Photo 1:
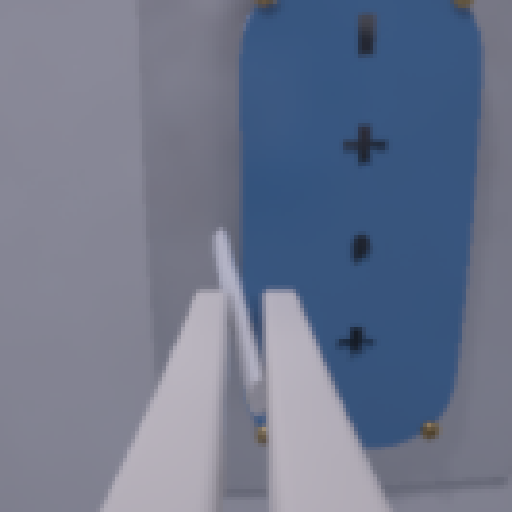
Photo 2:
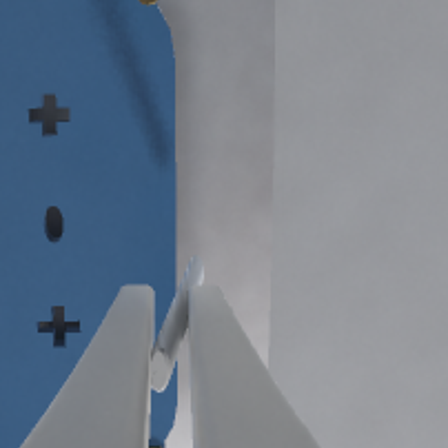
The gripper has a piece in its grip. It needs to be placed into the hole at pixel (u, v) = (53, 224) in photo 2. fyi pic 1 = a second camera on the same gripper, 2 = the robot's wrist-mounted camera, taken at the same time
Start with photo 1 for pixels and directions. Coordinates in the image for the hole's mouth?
(361, 250)
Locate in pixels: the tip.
(220, 244)
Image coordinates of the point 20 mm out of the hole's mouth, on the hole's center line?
(372, 288)
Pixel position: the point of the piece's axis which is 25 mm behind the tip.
(234, 301)
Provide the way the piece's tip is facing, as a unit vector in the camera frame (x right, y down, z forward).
[-0.13, -0.33, 0.94]
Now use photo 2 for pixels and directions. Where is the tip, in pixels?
(196, 271)
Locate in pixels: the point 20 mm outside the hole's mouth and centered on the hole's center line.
(41, 249)
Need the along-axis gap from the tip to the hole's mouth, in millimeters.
12.8
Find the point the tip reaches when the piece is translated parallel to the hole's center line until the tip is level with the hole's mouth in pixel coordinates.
(194, 254)
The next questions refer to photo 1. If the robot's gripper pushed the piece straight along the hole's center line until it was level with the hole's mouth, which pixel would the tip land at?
(222, 222)
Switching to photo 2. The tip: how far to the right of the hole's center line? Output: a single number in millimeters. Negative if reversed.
+32.1
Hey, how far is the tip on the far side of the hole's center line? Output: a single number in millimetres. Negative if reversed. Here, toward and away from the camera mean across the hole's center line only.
+0.9
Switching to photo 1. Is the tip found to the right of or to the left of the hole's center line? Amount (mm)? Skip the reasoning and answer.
30.1 mm left
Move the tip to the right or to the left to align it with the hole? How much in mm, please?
30.1 mm right
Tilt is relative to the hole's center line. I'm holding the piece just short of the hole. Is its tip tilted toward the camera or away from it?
Toward the camera.
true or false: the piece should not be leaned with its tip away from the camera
false
